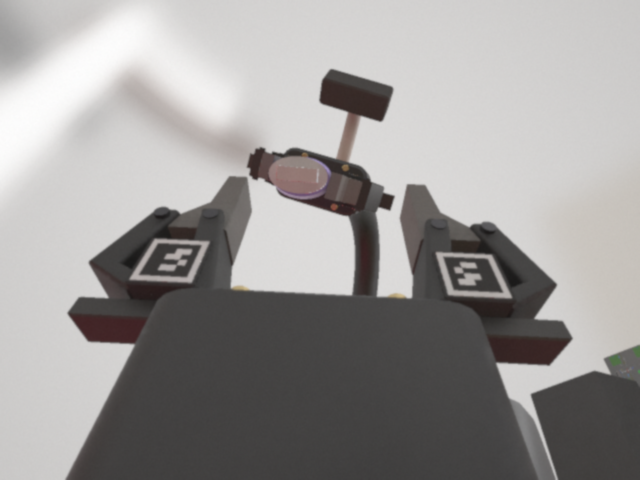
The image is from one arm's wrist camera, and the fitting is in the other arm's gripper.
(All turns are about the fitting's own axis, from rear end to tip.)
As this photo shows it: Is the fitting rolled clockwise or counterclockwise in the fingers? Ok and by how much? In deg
Counterclockwise, 12 degrees
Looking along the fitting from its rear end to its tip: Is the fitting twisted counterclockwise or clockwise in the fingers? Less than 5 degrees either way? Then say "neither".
Clockwise
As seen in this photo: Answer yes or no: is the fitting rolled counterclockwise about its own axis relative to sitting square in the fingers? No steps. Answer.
Yes
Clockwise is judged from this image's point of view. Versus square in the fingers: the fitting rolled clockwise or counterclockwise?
Counterclockwise
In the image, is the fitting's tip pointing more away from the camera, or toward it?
Toward
